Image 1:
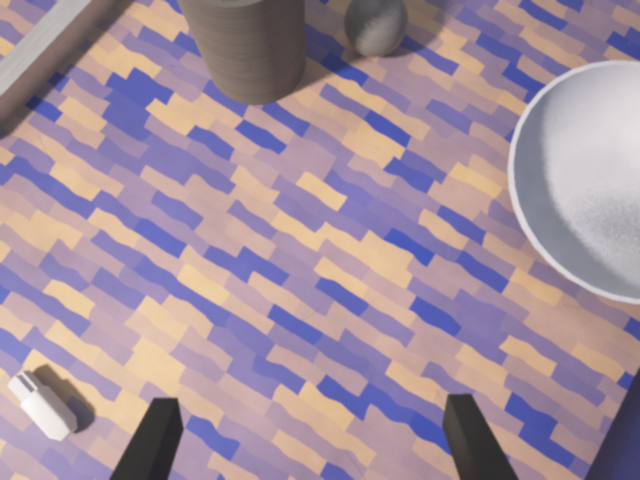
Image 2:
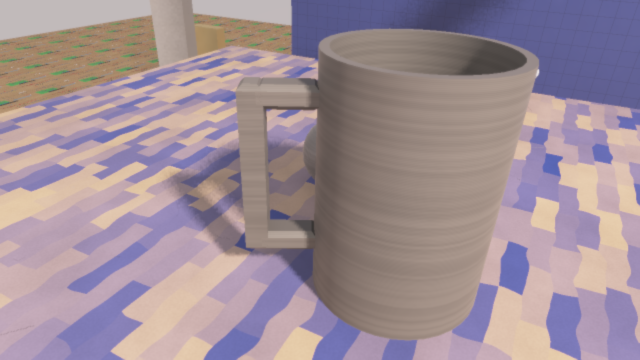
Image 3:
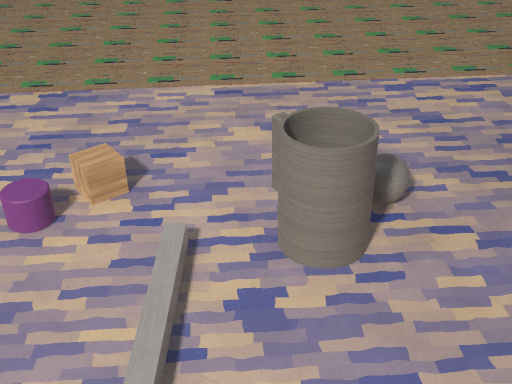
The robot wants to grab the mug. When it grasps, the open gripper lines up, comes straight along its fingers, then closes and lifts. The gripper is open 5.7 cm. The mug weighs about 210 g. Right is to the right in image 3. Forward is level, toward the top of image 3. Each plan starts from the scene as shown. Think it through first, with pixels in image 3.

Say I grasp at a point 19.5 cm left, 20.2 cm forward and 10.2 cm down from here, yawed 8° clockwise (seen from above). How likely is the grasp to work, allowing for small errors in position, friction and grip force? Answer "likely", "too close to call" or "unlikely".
Open fingertips: (233, 117) and (294, 103)
Their height above the table: 8.4 cm
Way in: clear.
Between the pads: nothing. They close 0.7 cm to the side of it.
Answer: unlikely

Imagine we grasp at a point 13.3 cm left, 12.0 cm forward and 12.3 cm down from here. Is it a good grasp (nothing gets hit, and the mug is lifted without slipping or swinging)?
Open fingertips: (322, 196) and (379, 170)
Their height above the table: 6.3 cm
Way in: a finger hits the mug at (324, 184).
Answer: No.
